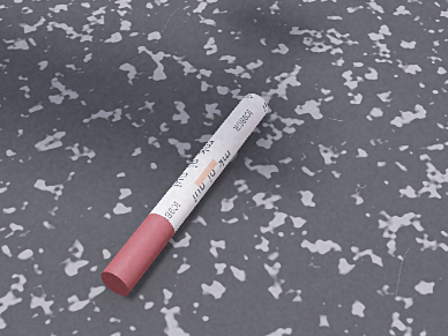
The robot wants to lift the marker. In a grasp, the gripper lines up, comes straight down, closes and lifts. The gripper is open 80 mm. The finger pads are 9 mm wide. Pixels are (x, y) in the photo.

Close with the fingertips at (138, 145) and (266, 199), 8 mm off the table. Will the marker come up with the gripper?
Yes.
